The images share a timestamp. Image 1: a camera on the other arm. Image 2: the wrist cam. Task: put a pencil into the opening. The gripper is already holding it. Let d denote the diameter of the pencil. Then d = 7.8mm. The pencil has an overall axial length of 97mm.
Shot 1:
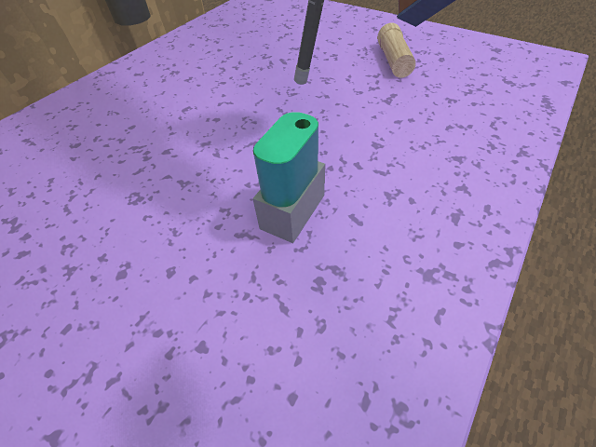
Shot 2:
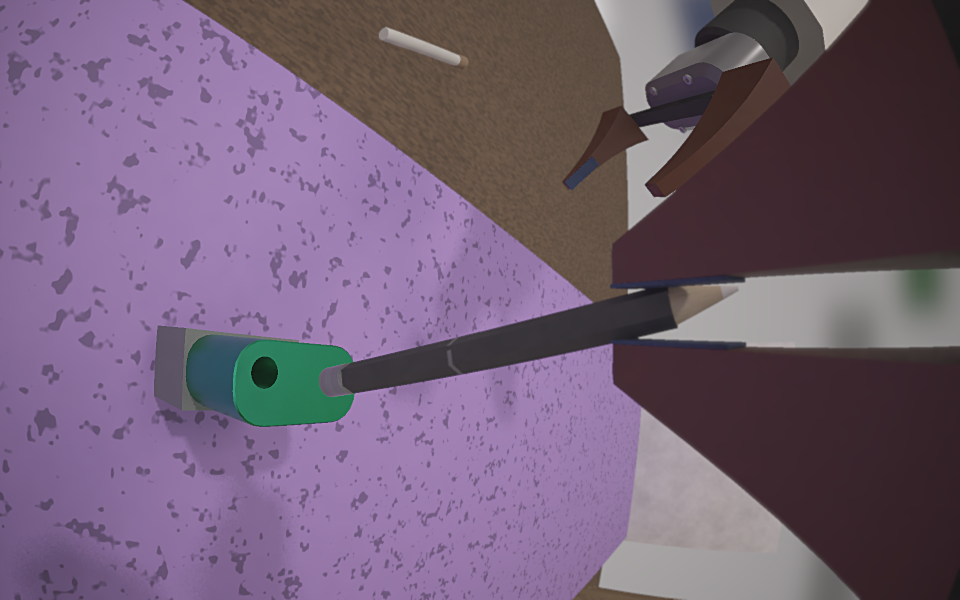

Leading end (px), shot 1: (300, 81)
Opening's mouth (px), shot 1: (302, 123)
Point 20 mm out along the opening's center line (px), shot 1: (301, 95)
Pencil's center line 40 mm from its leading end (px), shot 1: (315, 6)
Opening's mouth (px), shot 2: (264, 372)
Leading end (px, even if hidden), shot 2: (328, 382)
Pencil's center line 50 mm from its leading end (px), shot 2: (489, 349)
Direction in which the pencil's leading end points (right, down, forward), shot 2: [-0.84, 0.24, 0.49]
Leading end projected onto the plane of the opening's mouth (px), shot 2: (268, 372)
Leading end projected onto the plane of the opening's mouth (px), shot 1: (301, 125)

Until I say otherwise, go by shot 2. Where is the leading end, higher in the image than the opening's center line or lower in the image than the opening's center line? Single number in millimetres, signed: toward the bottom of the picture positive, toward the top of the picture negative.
-0.4

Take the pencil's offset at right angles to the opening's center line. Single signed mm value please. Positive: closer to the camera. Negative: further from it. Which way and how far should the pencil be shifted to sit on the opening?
1.4

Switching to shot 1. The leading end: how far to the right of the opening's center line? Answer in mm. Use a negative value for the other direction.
-0.5
